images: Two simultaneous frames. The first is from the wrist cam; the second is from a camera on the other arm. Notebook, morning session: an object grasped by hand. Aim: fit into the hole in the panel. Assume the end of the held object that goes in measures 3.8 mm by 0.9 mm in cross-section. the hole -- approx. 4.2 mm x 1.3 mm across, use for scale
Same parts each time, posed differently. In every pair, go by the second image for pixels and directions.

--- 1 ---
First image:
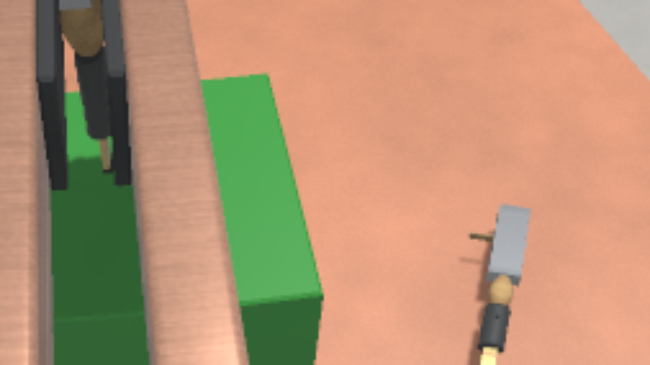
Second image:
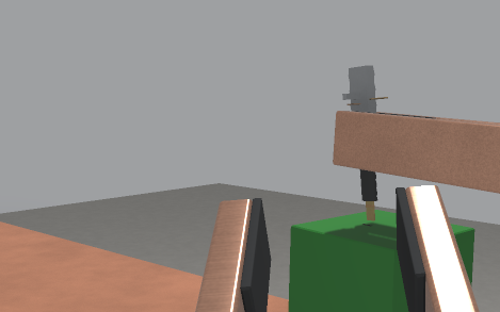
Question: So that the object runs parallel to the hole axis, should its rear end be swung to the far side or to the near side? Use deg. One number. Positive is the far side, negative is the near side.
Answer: -1.0

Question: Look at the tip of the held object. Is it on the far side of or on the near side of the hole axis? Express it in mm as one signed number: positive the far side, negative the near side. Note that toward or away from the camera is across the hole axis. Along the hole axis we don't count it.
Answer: -1.1

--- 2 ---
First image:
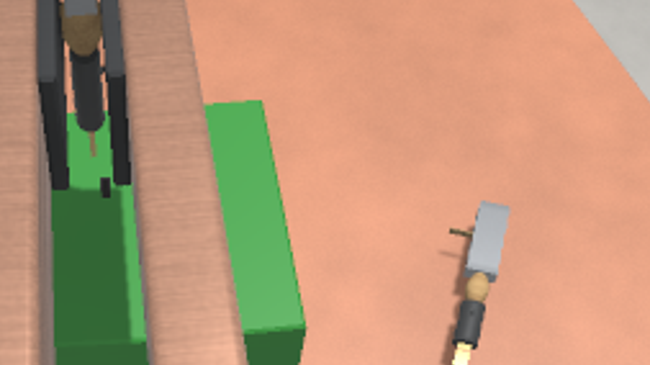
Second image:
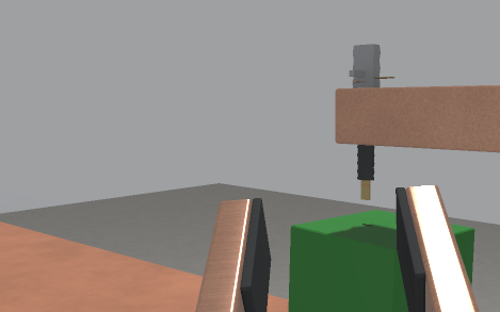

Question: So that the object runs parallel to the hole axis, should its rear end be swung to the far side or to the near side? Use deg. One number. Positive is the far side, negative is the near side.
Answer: -0.8

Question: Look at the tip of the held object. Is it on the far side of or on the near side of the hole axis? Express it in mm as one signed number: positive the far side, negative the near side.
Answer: -1.1

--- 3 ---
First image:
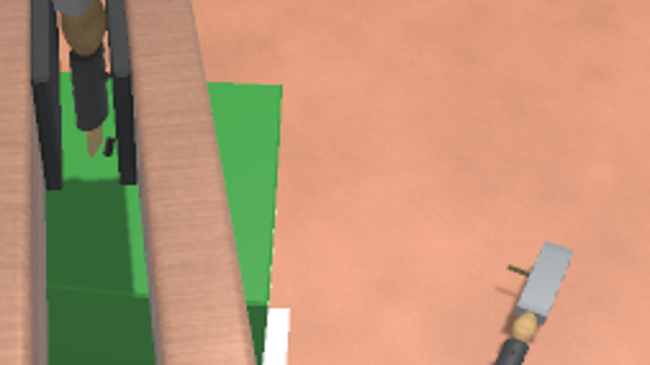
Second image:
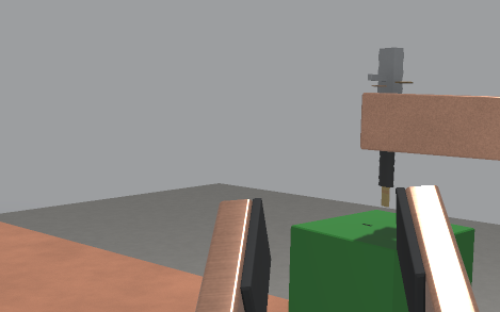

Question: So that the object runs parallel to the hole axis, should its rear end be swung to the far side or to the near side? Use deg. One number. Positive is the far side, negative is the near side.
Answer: 0.3

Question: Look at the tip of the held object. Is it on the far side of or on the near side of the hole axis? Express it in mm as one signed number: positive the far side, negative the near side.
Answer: -5.4

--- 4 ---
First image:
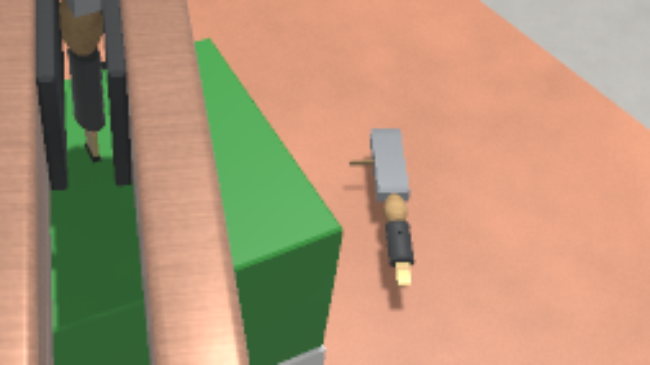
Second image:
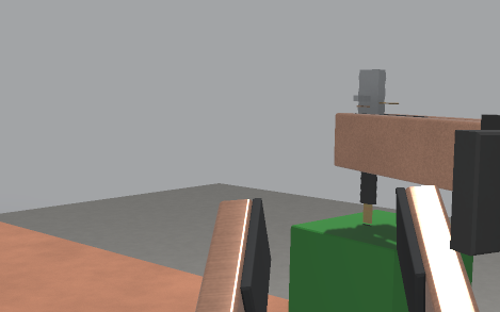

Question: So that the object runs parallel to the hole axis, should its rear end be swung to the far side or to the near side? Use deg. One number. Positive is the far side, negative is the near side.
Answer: -0.2

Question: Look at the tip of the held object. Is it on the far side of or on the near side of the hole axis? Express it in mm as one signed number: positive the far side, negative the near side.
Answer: -0.1
